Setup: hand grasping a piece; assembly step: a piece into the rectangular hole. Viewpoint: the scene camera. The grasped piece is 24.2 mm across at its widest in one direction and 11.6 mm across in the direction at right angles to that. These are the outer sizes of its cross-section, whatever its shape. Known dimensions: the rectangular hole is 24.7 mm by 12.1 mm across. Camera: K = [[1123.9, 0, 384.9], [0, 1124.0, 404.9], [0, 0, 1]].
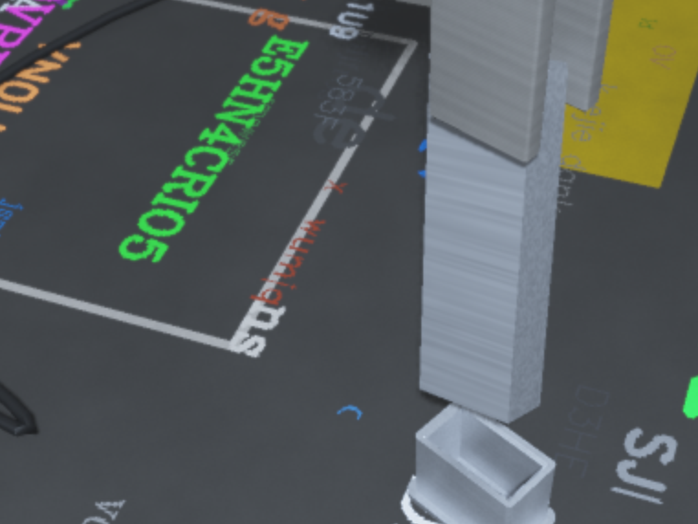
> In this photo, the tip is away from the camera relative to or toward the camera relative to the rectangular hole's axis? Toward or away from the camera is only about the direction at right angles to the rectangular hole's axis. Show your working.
Tip at [478, 397], rectangular hole at [484, 449]
Gap along the axis ≈ 16.2 mm
Pushed straight in, it lands at [475, 441]
Its miss has a component of 8.1 px away from the camera
Scale that way ≈ 3.51 px/mm
Offset = 8.1 / 3.51 = 2.3 mm
Answer: away
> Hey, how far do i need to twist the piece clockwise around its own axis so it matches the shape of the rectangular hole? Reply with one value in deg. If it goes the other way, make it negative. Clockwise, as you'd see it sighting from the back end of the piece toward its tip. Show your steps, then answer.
Across its tip, its midline runs from [436, 380] to [524, 414]
Matched to the rectangular hole, that would run from [437, 379] to [522, 415]
So it's rolled about 3° counterclockwise
Answer: +3
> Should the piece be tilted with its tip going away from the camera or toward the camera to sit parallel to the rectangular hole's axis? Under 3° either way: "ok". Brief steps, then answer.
If it were straight, the piece would be seen about 39° from end-on
It's seen about 64° from end-on
Its back end leans 64 - 39 = 25° away from the camera, so its tip points toward the camera
Answer: away
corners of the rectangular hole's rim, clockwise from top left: [427, 435], [462, 405], [543, 464], [508, 496]
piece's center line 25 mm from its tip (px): [485, 289]
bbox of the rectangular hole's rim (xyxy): [427, 405, 543, 496]
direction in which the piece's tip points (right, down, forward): [-0.01, 0.89, 0.45]
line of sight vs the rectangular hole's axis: 36°
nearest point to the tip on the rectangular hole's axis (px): [488, 405]
